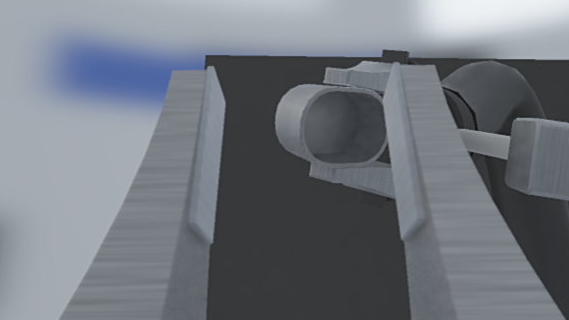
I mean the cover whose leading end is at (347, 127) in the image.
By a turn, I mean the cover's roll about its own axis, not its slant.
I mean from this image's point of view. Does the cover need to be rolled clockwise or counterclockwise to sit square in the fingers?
clockwise
